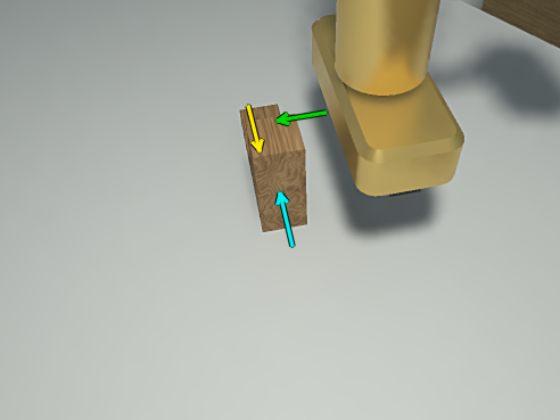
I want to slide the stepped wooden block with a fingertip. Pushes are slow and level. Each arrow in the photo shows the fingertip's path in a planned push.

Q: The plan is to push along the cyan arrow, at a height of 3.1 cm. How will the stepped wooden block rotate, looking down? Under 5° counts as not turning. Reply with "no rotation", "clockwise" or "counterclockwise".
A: no rotation
